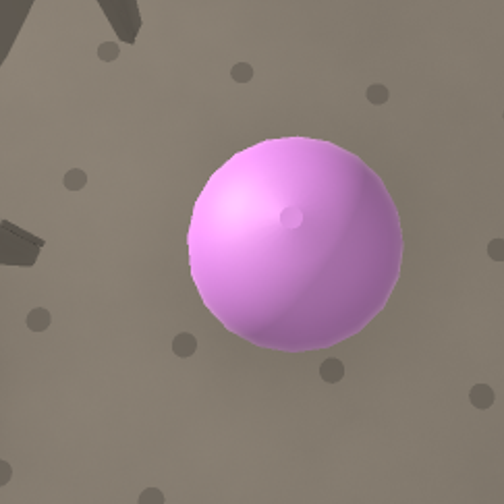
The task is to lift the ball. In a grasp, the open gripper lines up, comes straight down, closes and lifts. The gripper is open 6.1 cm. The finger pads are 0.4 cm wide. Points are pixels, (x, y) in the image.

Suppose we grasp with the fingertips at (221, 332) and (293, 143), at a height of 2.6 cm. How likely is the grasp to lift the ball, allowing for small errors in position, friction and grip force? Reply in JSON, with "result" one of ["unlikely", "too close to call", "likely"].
{"result": "too close to call"}
